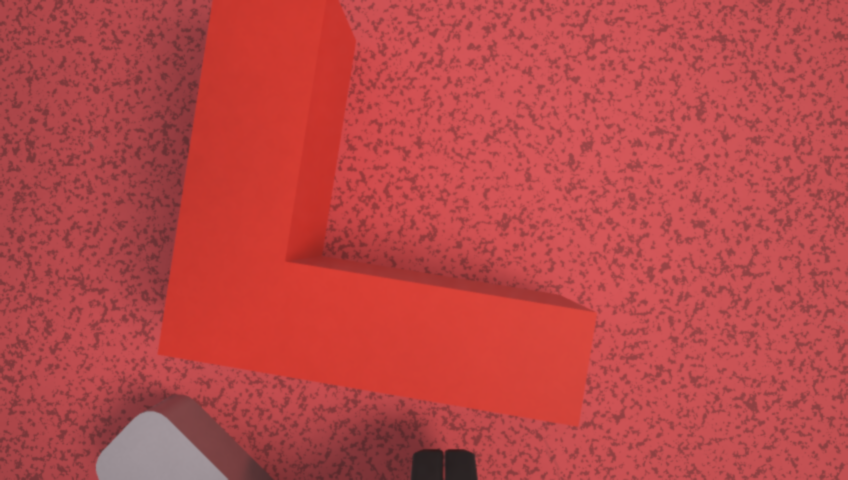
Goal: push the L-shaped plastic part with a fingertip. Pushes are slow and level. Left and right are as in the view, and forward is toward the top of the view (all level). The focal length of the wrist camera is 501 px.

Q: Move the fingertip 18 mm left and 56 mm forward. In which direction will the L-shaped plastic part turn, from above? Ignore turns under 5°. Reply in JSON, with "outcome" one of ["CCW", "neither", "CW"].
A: {"outcome": "CCW"}

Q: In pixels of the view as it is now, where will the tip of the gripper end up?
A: [363, 215]

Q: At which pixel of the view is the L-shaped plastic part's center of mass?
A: [340, 243]
